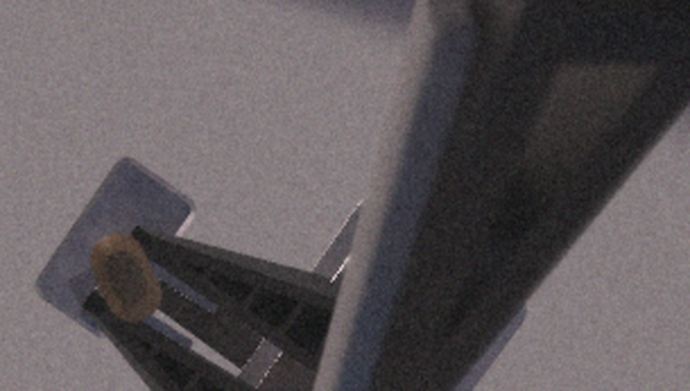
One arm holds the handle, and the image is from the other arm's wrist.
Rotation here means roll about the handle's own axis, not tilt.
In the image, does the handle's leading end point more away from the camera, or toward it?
toward

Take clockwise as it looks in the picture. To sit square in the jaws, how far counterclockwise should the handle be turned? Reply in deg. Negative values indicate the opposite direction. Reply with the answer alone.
30
